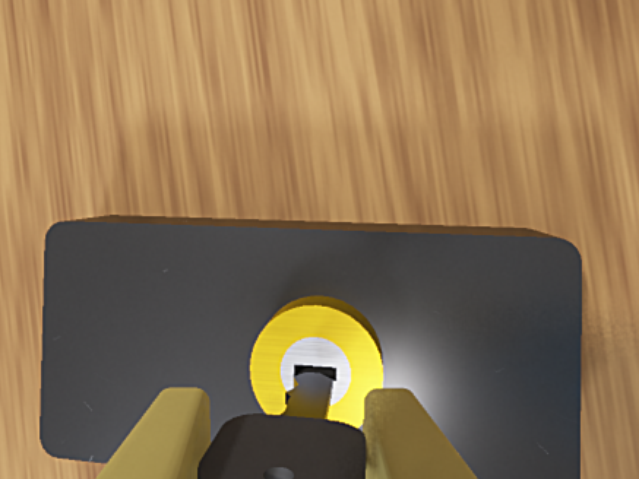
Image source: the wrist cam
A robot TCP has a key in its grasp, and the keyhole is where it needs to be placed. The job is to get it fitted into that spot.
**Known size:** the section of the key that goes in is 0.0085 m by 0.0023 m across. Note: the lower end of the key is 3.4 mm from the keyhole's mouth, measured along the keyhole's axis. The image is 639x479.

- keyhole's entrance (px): [315, 372]
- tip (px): [313, 378]
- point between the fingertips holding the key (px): [286, 426]
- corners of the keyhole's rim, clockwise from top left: [293, 363], [337, 367], [337, 381], [293, 377]
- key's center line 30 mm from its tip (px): [289, 452]
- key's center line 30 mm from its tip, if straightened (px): [289, 451]
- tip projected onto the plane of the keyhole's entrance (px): [314, 372]
